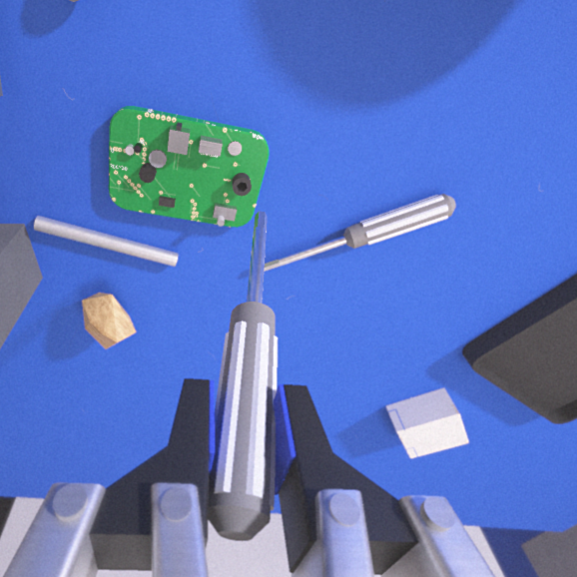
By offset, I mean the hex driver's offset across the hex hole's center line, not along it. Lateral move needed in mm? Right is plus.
-5.4 mm
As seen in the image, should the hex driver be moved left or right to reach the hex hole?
Left
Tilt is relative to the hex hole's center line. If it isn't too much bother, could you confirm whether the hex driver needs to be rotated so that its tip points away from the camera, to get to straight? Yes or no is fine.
Yes
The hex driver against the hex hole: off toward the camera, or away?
toward the camera
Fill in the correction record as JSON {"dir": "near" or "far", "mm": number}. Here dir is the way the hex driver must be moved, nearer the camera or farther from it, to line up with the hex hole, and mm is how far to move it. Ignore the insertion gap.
{"dir": "far", "mm": 6.0}
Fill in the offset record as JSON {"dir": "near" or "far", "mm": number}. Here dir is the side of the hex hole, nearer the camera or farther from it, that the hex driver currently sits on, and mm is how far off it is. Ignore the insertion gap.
{"dir": "near", "mm": 6.0}
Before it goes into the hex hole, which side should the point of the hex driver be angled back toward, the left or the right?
It should be angled back toward the left.
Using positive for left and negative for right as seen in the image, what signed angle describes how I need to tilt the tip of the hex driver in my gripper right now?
9°
